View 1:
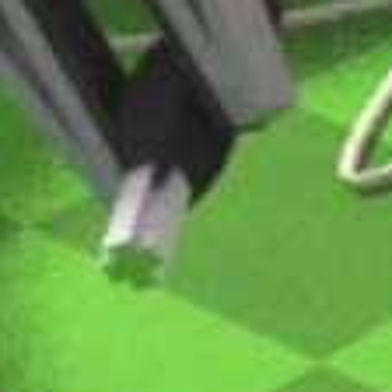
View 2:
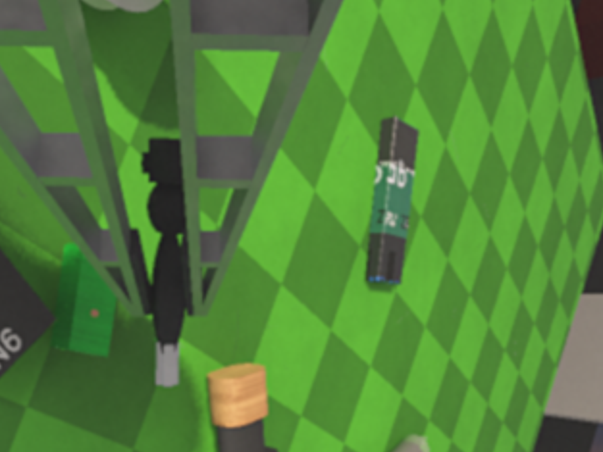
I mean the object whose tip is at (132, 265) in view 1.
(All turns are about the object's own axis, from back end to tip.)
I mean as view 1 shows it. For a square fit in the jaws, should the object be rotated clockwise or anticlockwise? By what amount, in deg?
anticlockwise, 16 deg

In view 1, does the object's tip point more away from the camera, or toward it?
toward
